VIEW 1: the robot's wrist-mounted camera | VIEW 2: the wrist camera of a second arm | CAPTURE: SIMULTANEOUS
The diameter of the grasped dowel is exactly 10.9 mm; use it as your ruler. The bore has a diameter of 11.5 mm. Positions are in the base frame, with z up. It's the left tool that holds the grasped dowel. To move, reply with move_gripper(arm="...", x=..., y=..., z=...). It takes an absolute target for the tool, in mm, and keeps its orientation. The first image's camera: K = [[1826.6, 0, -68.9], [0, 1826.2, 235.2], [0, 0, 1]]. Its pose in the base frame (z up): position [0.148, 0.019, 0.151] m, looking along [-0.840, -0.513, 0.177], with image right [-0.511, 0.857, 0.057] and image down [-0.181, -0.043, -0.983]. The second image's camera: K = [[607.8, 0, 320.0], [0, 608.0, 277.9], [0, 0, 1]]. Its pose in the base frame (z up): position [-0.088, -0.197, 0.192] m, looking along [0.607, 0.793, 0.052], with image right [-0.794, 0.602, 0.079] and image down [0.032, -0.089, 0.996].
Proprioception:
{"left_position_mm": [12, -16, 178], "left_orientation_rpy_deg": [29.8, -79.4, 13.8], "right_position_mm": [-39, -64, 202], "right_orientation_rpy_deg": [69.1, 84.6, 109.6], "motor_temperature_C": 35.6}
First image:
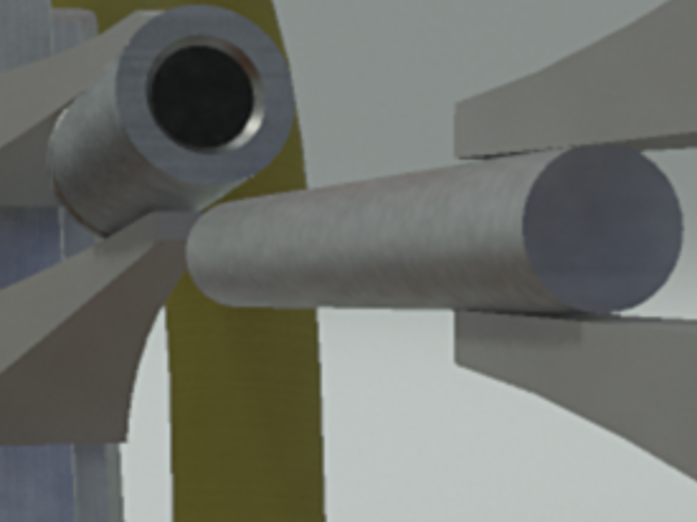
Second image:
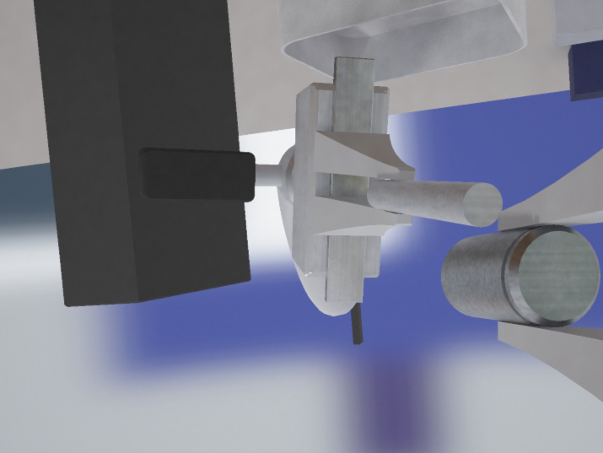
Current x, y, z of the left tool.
[12, -16, 178]
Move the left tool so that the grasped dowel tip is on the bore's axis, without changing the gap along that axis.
move_gripper(arm="left", x=14, y=-19, z=195)
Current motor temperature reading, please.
35.6 C
